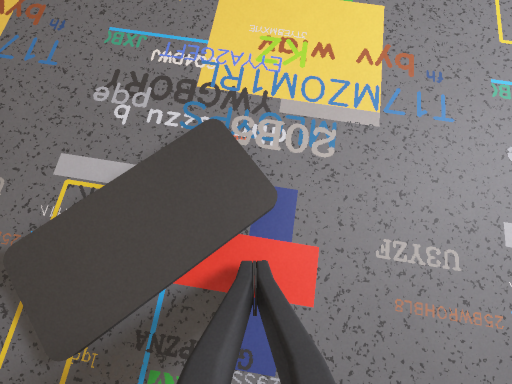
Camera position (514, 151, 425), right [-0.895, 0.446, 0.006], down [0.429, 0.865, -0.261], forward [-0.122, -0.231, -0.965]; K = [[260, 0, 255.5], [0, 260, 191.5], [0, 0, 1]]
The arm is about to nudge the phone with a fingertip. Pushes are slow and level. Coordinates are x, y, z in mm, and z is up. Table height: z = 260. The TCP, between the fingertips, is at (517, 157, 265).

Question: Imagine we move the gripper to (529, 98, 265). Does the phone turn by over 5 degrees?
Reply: Yes

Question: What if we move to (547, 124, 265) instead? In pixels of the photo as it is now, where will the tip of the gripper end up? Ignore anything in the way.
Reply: (185, 246)

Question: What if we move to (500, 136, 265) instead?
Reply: (265, 229)
